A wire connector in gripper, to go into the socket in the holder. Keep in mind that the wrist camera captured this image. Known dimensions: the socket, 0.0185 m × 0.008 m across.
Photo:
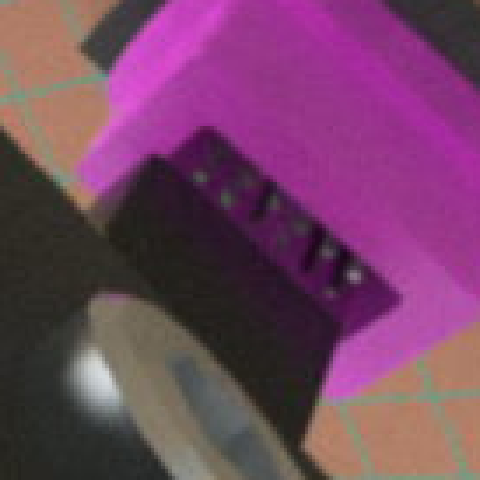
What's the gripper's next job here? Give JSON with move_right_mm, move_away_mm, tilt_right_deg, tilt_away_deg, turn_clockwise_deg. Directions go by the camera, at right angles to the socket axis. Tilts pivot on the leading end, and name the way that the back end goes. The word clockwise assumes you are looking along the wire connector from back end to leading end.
{"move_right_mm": 2.6, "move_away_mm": -1.6, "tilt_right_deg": 0, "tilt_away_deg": 0, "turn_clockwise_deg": -2}
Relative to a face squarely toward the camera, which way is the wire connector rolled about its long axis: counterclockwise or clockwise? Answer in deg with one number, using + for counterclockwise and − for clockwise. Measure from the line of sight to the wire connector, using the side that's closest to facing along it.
-22
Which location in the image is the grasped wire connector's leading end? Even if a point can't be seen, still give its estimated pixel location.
(218, 262)
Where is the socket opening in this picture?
(271, 239)
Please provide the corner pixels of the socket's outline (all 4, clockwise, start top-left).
(138, 181), (206, 120), (409, 300), (330, 350)
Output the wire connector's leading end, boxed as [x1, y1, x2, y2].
[91, 146, 349, 370]
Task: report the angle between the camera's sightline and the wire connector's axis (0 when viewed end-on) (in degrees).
43
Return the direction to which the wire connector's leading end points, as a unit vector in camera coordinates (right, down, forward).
[0.37, -0.52, 0.77]
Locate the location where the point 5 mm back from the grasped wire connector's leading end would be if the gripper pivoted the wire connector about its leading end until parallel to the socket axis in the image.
(195, 309)
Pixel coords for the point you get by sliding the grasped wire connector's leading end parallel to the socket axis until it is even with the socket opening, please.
(229, 239)
